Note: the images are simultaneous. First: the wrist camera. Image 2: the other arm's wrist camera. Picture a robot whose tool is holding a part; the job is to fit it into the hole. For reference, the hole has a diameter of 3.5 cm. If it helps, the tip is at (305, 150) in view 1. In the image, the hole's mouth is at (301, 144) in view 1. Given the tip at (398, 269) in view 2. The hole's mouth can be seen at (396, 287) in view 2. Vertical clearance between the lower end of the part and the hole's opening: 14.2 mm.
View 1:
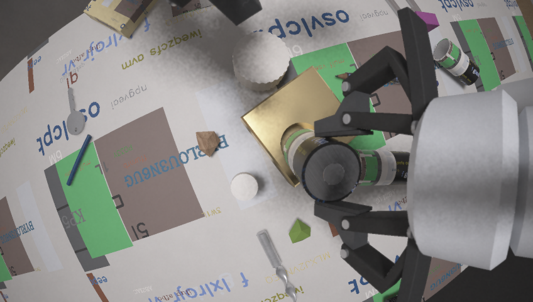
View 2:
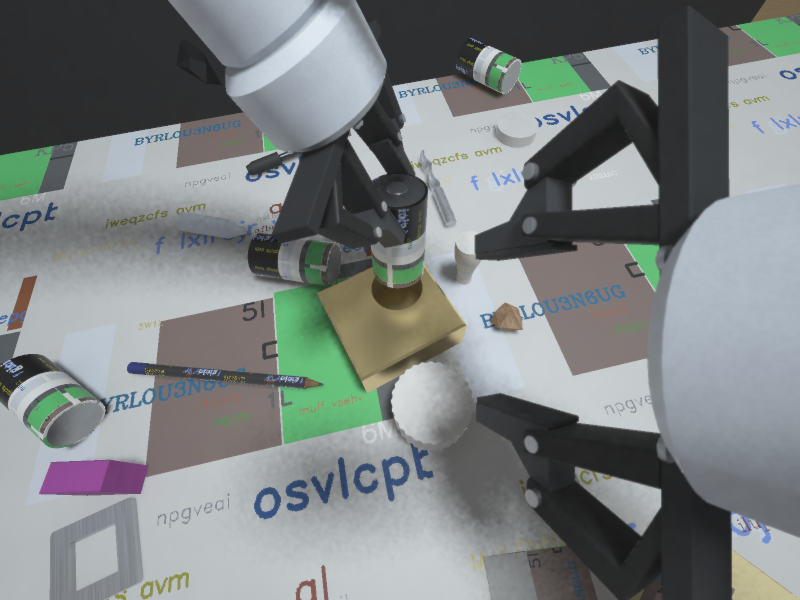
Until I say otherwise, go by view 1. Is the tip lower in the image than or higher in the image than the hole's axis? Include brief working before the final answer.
Tip at (305, 150), hole at (301, 144)
Gap along the axis ≈ 14.2 mm
Pushed straight in, it lands at (300, 150)
Its miss has a component of 6.5 px toward the bottom of the picture
Scale that way ≈ 1.25 px/mm
Offset = 6.5 / 1.25 = 5.2 mm
So: lower
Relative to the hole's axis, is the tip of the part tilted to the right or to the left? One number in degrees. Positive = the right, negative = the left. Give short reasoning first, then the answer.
Tip at (305, 150)
50 mm back along its center line: (326, 168)
If it were straight, that would be at (327, 151)
The difference has a component of 0.5 px to the left
At about 1.71 px/mm, that's 0.5 / 1.71 = 0.3 mm
Its back end leans asin(0.3 / 50) = 0° that way
So: 0
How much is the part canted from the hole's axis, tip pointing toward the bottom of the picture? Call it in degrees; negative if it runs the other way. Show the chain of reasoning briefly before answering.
Tip at (305, 150)
50 mm back along its center line: (326, 168)
If it were straight, that would be at (327, 151)
The difference has a component of 16.7 px toward the bottom of the picture
At about 1.83 px/mm, that's 16.7 / 1.83 = 9.1 mm
Its back end leans asin(9.1 / 50) = 10° that way, so its tip points toward the top of the picture
So: -10
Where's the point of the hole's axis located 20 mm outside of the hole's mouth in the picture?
(308, 143)
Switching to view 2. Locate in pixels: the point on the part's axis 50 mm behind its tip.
(397, 206)
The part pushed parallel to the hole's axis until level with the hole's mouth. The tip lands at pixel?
(399, 281)
